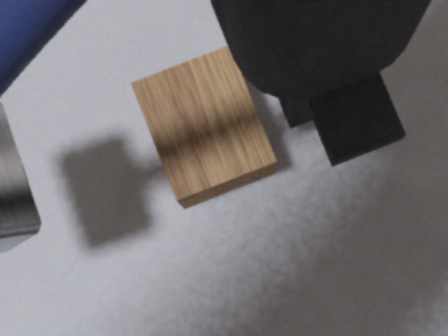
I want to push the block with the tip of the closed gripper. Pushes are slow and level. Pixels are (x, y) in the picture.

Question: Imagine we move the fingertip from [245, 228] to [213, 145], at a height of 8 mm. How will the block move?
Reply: It slides along with almost no turn.
